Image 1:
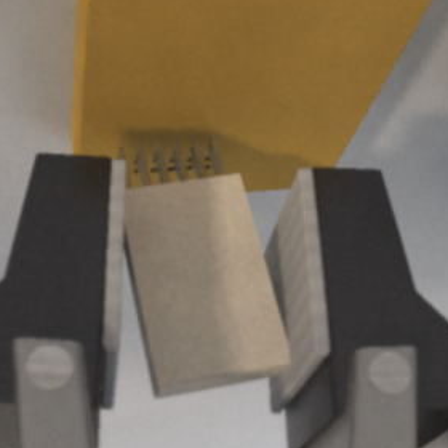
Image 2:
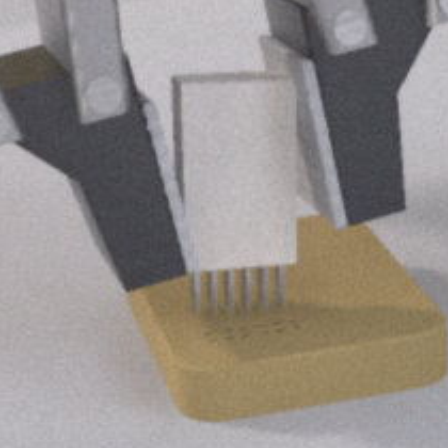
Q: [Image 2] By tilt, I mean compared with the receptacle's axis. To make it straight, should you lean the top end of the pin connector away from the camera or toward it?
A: toward
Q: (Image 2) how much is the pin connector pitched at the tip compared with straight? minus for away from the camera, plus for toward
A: +3°
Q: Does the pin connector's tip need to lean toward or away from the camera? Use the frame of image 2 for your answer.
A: It needs to lean away from the camera.
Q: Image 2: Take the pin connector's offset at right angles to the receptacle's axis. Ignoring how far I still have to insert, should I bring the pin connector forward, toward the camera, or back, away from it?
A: I should bring it forward.
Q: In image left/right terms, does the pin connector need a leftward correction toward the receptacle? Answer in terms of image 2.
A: No
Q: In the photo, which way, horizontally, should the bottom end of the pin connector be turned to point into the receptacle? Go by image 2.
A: Right
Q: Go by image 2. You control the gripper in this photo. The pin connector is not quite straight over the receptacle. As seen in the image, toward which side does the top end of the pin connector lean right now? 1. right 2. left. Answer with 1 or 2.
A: 1
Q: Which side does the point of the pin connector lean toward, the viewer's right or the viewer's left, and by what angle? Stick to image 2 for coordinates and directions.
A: The viewer's left, 4°
